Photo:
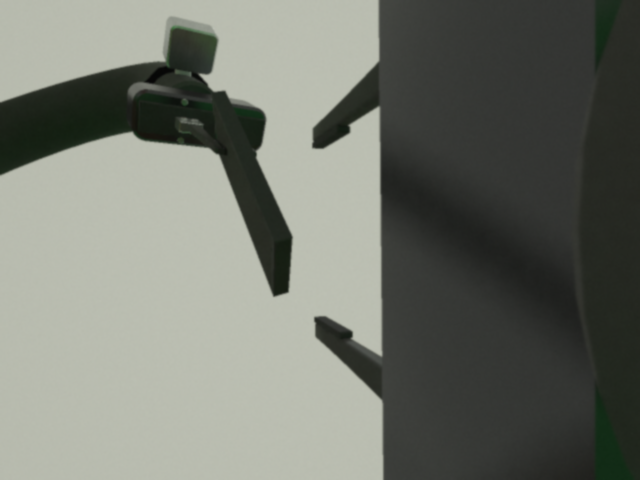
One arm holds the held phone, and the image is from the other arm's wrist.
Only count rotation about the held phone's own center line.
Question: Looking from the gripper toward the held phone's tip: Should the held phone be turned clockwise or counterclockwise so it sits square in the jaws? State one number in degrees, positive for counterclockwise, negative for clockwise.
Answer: 18.0

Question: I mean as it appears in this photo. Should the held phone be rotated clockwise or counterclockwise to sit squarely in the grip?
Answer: Clockwise
